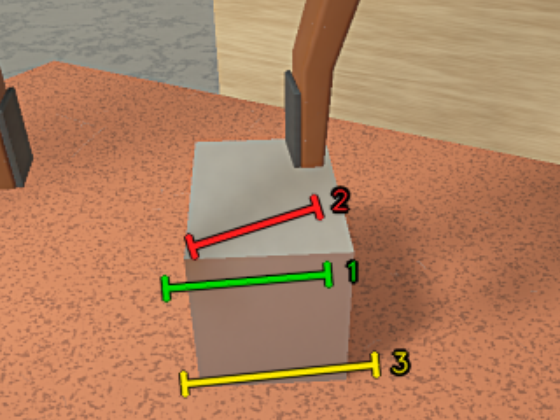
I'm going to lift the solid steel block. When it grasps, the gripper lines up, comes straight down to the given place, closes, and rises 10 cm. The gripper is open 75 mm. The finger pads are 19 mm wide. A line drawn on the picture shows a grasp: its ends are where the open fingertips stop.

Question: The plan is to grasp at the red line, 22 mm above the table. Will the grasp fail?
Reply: Yes
